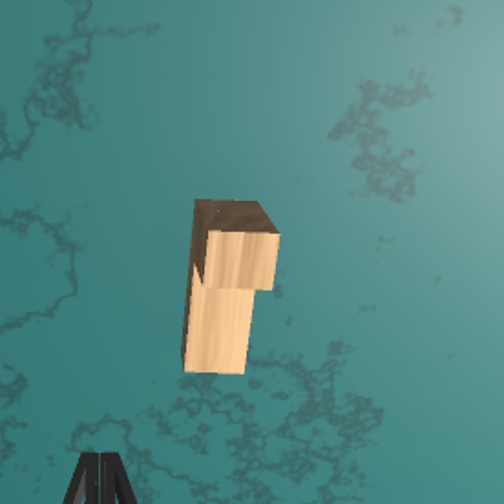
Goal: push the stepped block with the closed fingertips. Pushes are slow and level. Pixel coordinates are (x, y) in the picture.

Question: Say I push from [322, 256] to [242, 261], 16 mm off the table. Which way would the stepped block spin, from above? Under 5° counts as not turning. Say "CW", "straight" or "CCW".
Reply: CCW

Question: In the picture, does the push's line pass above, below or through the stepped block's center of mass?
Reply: Above it

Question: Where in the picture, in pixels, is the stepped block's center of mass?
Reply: [224, 275]

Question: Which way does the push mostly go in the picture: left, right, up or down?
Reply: left
